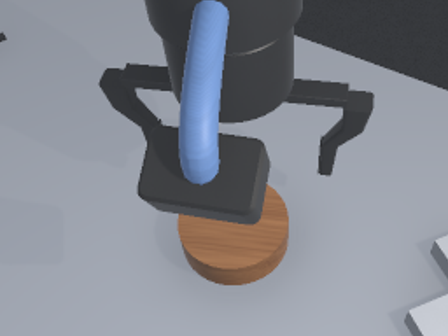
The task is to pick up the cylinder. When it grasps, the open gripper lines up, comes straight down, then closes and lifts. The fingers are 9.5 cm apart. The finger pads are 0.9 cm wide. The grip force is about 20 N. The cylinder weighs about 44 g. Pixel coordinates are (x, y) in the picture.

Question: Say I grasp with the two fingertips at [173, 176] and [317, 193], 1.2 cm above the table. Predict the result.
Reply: It slips out as the fingers close.
